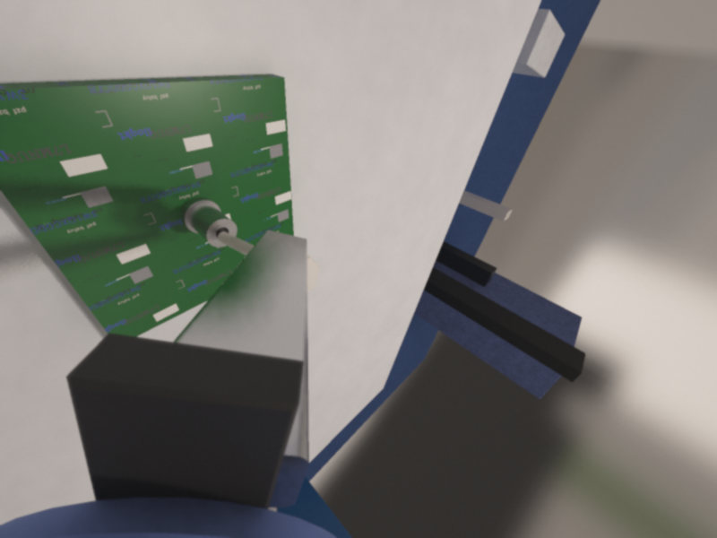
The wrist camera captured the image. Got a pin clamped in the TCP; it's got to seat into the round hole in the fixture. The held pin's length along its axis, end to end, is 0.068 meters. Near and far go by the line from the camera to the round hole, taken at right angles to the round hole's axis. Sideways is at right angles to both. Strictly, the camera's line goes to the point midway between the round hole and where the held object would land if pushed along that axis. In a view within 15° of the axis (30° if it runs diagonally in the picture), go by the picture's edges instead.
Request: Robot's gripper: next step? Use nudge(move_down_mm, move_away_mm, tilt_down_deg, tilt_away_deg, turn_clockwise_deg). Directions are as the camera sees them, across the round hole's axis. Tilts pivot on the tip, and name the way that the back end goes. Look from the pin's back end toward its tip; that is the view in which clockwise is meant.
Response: nudge(-1.5, 0.8, 8, 8, 0)

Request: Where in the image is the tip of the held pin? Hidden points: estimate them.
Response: (222, 236)

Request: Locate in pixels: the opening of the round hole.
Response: (222, 233)

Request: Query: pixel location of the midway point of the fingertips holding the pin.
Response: (282, 259)

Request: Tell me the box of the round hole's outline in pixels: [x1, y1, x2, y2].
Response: [215, 227, 228, 239]

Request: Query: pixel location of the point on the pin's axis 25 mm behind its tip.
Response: (247, 249)

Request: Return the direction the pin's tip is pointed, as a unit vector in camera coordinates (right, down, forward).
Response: [-0.77, -0.30, 0.57]

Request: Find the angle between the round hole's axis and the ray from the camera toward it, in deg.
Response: 38 degrees

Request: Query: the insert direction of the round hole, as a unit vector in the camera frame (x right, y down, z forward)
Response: [-0.73, -0.48, 0.49]

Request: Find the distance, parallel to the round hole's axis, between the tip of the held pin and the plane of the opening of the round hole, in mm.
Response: 3 mm
